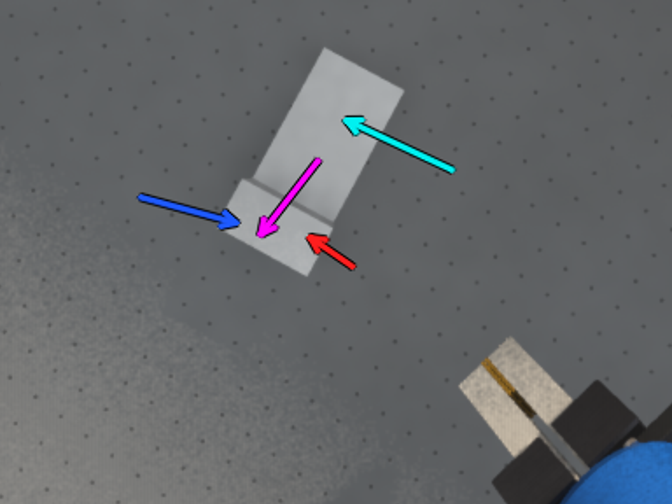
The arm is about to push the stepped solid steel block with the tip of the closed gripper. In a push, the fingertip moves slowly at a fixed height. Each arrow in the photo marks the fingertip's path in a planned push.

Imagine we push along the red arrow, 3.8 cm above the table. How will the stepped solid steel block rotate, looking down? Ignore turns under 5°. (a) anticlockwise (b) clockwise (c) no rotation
b
